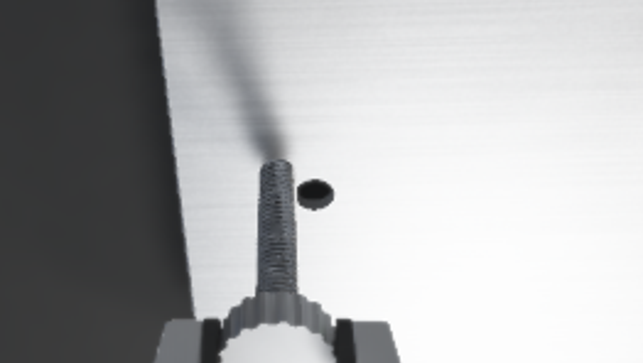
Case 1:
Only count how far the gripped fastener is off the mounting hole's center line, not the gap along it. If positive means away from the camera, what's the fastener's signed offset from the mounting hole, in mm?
-6.4 mm
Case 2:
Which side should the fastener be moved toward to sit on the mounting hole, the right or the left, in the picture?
right
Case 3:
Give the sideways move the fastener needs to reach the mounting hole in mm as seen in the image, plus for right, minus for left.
+5.8 mm
